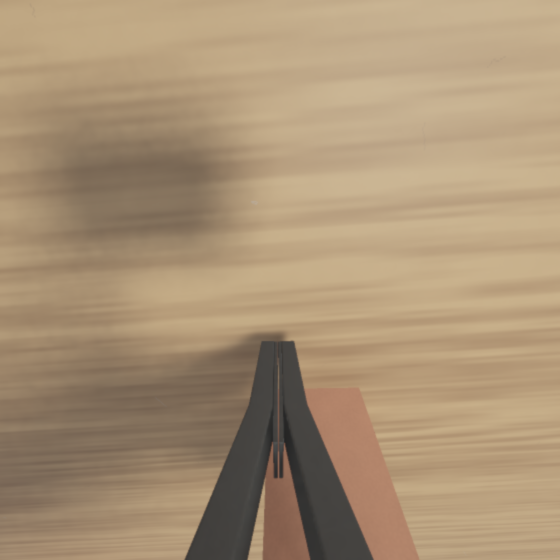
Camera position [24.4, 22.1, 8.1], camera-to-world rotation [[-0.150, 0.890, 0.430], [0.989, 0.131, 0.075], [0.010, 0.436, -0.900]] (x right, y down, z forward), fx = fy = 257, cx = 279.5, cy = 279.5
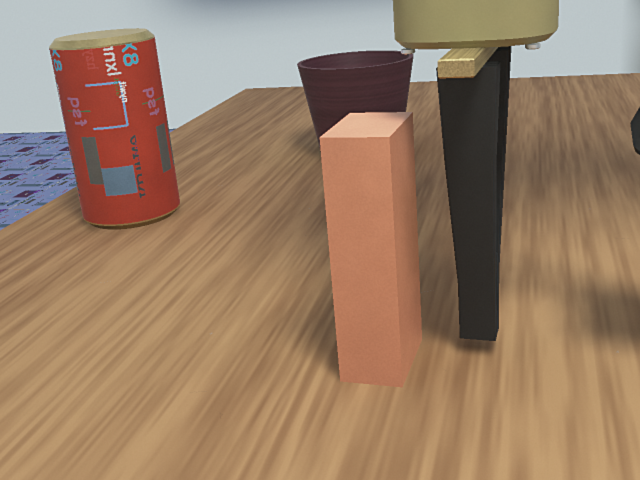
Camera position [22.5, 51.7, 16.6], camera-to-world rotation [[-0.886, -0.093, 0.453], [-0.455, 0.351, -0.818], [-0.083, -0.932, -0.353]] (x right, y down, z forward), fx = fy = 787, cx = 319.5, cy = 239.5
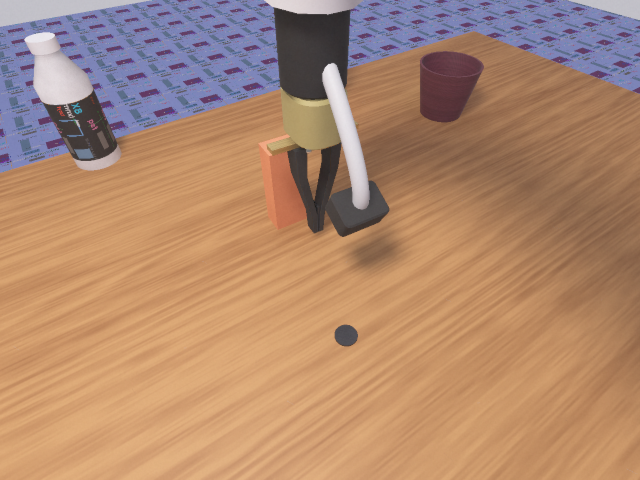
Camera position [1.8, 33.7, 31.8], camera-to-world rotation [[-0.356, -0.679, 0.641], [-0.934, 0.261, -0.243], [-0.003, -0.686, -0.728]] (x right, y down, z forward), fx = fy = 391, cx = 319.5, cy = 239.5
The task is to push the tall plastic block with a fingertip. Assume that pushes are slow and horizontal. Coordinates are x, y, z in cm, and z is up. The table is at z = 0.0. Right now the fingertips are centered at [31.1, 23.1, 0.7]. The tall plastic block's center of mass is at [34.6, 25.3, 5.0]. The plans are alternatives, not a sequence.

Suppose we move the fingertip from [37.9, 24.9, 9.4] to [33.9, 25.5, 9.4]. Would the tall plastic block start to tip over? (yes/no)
yes

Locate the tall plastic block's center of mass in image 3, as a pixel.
[285, 183]

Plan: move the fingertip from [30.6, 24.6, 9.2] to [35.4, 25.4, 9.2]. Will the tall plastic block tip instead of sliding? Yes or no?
Yes
